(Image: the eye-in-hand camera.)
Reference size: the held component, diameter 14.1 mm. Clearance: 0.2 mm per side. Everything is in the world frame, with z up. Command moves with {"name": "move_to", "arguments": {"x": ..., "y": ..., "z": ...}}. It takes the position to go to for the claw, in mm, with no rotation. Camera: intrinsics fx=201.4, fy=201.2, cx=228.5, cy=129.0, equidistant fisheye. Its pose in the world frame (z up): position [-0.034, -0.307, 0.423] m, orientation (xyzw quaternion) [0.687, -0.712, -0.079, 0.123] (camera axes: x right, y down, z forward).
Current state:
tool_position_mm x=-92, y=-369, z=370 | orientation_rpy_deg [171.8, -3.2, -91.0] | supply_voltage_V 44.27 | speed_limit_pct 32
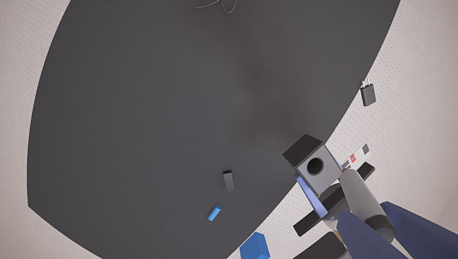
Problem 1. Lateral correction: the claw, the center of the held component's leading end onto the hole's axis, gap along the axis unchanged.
{"name": "move_to", "arguments": {"x": -97, "y": -356, "z": 370}}
